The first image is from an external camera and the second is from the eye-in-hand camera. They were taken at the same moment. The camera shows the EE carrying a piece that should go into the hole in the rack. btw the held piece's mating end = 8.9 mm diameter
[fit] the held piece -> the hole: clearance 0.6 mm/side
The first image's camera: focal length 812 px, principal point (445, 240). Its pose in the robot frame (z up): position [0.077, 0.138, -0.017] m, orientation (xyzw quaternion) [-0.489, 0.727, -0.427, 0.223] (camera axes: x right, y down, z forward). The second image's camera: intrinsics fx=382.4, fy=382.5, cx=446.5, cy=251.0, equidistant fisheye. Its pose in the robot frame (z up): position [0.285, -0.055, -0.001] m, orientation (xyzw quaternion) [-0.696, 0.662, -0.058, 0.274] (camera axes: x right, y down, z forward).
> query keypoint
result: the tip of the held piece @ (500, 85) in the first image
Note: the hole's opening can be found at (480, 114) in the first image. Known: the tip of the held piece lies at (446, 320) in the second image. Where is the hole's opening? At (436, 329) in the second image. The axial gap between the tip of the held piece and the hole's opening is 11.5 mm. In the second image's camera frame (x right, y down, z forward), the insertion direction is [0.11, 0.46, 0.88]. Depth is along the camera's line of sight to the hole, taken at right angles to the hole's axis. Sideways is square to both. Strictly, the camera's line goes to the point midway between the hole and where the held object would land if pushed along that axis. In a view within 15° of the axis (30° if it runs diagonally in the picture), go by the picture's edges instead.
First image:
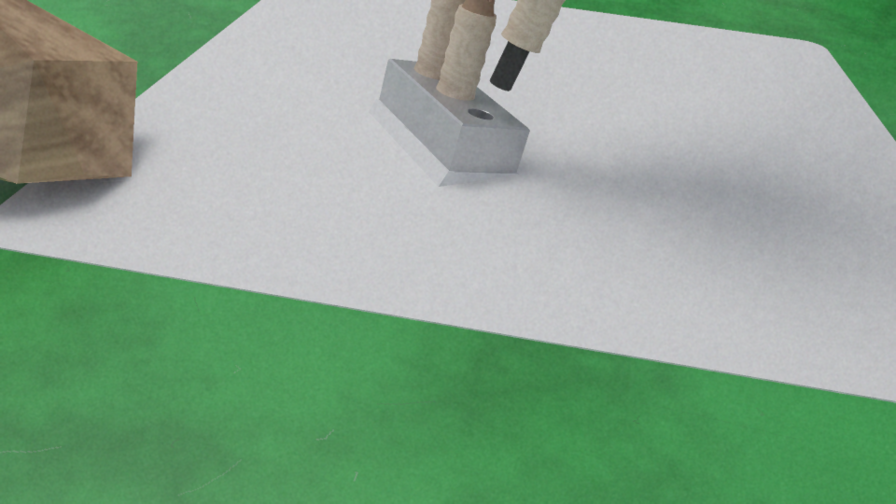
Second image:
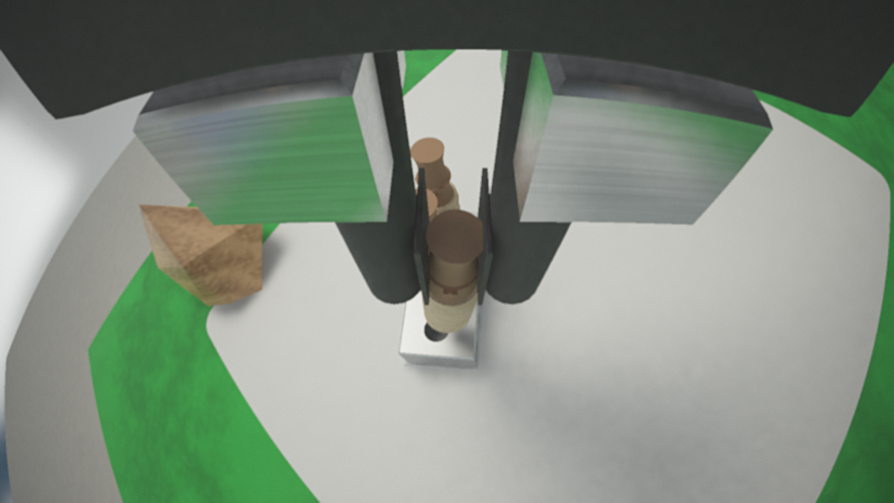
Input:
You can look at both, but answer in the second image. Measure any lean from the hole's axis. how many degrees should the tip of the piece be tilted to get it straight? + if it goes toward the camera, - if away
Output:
+8°

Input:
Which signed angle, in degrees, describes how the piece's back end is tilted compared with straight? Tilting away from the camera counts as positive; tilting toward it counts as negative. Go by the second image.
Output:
-8°

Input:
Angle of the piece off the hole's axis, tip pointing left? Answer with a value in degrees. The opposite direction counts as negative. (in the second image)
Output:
+5

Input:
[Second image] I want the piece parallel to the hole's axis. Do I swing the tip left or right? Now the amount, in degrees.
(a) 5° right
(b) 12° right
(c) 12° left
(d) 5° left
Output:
a

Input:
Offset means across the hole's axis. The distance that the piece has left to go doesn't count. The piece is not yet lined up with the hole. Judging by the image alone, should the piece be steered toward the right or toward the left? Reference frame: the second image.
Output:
Toward the left
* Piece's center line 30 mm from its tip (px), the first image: (535, 11)
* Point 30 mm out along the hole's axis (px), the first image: (503, 36)
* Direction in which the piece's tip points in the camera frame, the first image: [-0.40, 0.81, 0.43]
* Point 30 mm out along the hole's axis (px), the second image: (424, 304)
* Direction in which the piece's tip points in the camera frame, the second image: [-0.03, 0.38, 0.92]
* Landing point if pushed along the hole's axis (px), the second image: (449, 328)
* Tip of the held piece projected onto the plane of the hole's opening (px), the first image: (491, 114)

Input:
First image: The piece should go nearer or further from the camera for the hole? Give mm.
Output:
Nearer, 3.6 mm.

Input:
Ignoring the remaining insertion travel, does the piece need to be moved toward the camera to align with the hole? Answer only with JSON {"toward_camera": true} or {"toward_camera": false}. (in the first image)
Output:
{"toward_camera": true}
